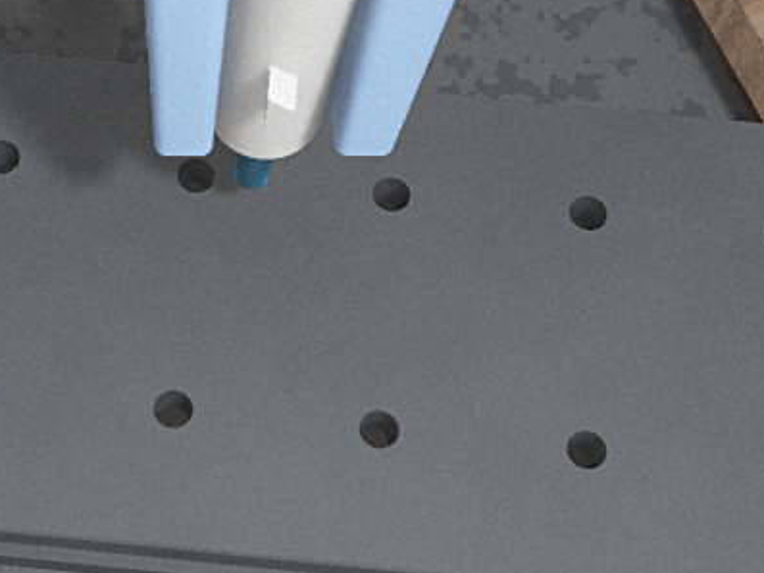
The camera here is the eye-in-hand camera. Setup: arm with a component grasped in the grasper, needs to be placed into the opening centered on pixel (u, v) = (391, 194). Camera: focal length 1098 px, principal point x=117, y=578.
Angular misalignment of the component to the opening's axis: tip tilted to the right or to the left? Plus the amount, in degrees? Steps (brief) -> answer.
Tip at x=251, y=174
20 mm back along its center line: x=274, y=59
If it were straight, that would be at x=276, y=59
The difference has a component of 1.8 px to the left
At about 9.86 px/mm, that's 1.8 / 9.86 = 0.2 mm
Its tail end leans asin(0.2 / 20) = 1° that way, so its tip points to the right
Answer: right, 1°

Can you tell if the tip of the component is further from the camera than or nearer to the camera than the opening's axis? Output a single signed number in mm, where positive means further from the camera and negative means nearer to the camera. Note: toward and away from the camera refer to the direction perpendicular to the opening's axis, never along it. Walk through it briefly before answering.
Tip at x=251, y=174, opening at x=391, y=194
Gap along the axis ≈ 5.5 mm
Pushed straight in, it lands at x=246, y=200
Its miss has a component of 48.0 px nearer to the camera
Scale that way ≈ 7.21 px/mm
Offset = 48.0 / 7.21 = 6.7 mm
Answer: -6.7
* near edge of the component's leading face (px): x=246, y=189
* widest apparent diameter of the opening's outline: 38 px
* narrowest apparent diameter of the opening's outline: 34 px
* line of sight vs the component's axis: 34°
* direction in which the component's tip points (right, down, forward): [0.00, 0.22, 0.97]
